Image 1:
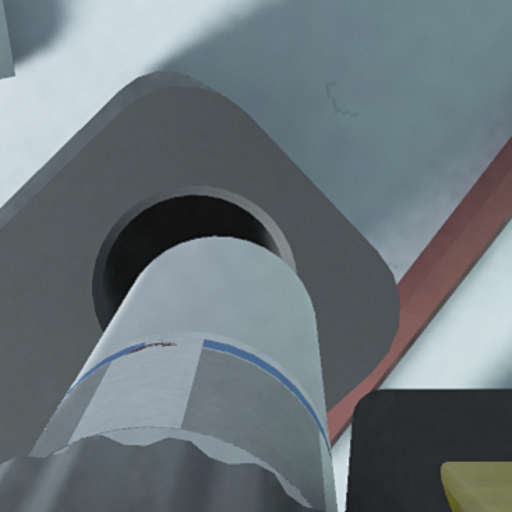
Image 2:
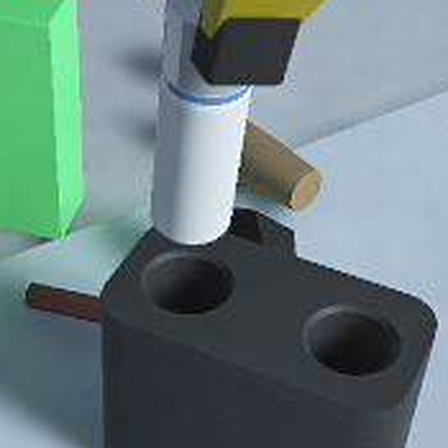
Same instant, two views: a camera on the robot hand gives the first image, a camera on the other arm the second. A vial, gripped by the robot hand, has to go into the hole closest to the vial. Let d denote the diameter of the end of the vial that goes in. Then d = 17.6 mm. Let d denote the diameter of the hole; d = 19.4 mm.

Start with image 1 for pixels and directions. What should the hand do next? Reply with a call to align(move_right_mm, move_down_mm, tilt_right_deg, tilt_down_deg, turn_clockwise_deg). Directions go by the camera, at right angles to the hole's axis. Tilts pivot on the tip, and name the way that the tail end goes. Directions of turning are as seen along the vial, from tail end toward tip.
align(-1.2, -0.3, 7, 0, 0)
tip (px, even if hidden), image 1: (218, 330)
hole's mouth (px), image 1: (194, 287)
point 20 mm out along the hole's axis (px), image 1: (207, 332)
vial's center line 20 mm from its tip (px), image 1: (205, 391)
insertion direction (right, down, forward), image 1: [0.00, -0.20, 0.98]
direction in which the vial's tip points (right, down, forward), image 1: [0.12, -0.20, 0.97]
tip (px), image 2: (189, 217)
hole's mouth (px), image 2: (187, 281)
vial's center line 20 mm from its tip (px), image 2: (197, 149)
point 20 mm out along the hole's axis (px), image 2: (190, 213)
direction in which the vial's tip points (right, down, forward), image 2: [-0.07, 0.61, 0.79]
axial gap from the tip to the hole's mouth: 17.9 mm
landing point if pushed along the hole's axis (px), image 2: (186, 277)
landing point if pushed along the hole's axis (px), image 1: (205, 291)

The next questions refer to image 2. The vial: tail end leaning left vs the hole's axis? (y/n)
no

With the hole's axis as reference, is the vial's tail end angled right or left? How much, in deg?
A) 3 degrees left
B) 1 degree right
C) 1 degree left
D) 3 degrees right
D

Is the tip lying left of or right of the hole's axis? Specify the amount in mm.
left, 0.1 mm

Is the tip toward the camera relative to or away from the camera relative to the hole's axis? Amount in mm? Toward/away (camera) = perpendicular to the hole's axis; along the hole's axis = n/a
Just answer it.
away, 1.2 mm

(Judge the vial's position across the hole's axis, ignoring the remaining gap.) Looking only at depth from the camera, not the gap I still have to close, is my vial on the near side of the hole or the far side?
It's on the far side.
